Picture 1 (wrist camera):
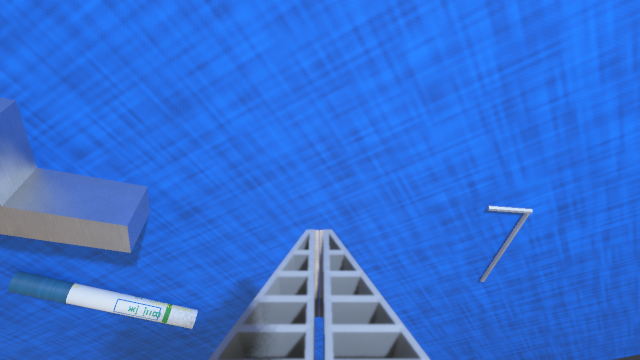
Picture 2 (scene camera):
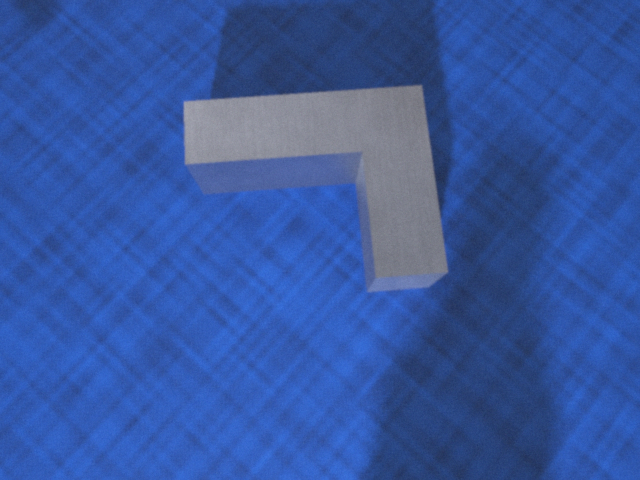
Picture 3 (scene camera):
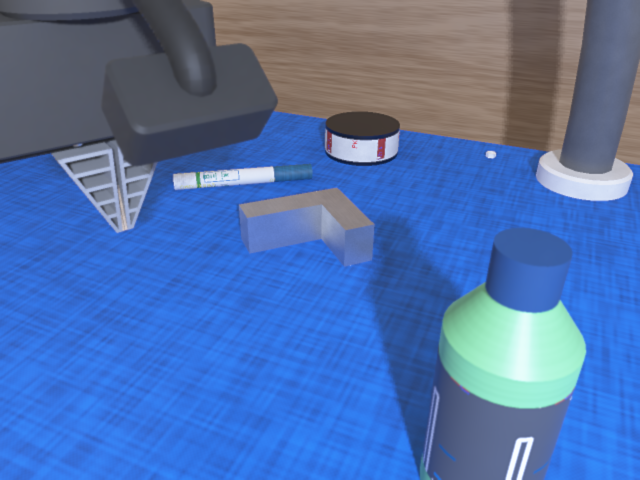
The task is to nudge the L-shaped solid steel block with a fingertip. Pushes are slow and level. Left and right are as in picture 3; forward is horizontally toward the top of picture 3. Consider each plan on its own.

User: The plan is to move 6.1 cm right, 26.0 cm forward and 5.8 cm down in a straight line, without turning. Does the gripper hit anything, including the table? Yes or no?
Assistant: No

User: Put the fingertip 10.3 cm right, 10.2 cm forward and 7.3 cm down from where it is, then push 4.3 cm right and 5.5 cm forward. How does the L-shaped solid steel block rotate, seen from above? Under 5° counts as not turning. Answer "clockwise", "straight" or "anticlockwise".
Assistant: anticlockwise

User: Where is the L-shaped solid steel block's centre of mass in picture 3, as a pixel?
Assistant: (312, 223)

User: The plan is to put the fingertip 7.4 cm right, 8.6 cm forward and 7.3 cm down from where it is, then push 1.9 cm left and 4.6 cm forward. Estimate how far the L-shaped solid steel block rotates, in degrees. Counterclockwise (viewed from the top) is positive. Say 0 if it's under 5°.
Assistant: -38

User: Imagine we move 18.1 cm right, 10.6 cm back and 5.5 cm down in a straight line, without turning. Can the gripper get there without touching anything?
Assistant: No

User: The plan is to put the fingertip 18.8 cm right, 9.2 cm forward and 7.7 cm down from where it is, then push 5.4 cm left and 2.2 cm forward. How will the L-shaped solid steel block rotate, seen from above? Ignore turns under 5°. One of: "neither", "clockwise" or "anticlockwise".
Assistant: clockwise
